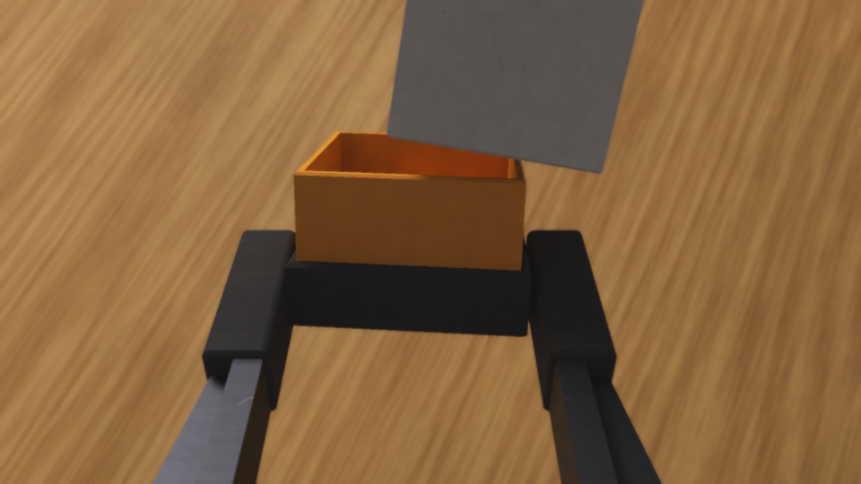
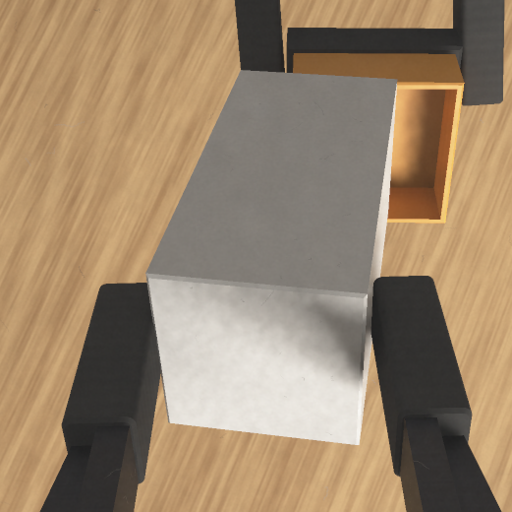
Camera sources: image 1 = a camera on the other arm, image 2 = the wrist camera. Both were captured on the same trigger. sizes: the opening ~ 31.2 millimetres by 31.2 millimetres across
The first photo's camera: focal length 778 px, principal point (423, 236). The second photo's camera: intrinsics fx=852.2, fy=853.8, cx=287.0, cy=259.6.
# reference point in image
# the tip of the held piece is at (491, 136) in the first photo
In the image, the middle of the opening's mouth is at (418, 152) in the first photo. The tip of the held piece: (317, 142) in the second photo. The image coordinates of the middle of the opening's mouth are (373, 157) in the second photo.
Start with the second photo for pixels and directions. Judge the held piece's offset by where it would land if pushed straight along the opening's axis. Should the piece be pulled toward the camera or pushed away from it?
pushed
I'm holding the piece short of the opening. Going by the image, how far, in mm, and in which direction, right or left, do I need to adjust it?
11.1 mm, right
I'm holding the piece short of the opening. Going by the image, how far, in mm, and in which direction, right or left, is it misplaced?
11.1 mm, left
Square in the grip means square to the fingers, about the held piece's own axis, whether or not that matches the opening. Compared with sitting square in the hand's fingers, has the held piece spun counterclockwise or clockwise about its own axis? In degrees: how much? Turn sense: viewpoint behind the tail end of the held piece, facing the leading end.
0 deg
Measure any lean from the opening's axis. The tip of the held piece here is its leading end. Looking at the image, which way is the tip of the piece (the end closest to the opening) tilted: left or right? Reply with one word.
right
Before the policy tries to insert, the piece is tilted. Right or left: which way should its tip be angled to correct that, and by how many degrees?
Left, 8 degrees
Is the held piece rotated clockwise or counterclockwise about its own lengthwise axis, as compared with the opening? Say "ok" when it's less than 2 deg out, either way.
ok
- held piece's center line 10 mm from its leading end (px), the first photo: (503, 71)
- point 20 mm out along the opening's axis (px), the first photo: (420, 27)
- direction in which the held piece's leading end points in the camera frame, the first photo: [-0.16, 0.94, 0.31]
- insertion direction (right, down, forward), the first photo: [-0.02, 0.95, 0.31]
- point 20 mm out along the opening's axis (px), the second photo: (379, 212)
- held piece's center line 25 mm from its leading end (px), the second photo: (298, 213)
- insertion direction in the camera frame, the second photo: [0.02, -0.61, 0.79]
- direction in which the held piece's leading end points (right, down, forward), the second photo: [0.16, -0.61, 0.78]
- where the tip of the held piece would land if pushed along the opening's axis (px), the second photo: (317, 132)
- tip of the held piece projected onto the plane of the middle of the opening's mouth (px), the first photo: (489, 162)
